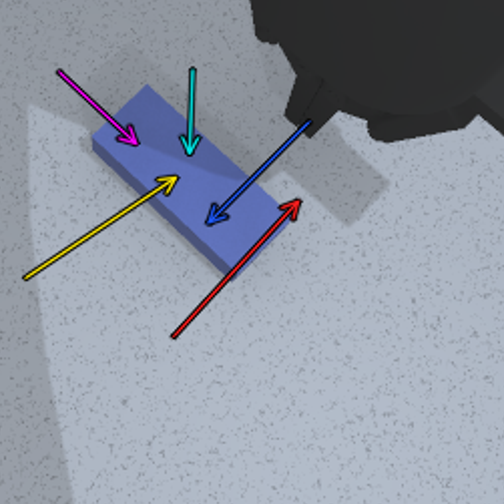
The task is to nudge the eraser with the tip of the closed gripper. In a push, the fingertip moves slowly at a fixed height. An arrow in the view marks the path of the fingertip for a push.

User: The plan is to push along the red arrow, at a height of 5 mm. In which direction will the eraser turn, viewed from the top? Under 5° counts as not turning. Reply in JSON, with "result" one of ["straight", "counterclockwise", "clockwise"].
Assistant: {"result": "counterclockwise"}
